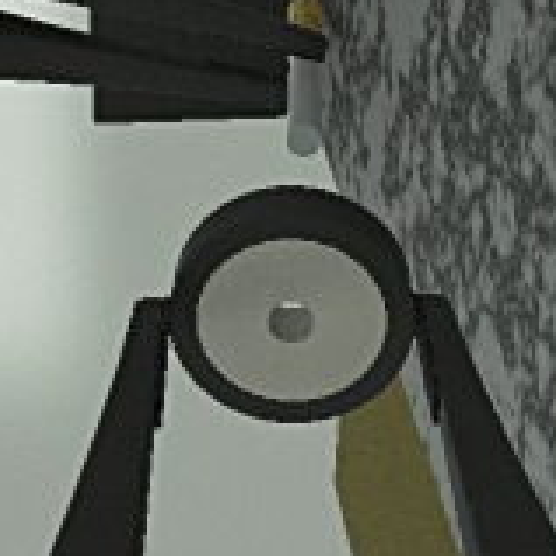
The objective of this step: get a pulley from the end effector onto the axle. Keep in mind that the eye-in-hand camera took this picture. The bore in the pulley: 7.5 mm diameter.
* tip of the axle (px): (303, 141)
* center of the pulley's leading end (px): (292, 288)
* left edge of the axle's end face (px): (286, 140)
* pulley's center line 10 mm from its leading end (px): (291, 321)
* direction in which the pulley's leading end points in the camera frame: [0.05, -0.42, 0.91]
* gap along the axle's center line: 58 mm
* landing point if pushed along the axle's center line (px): (296, 142)
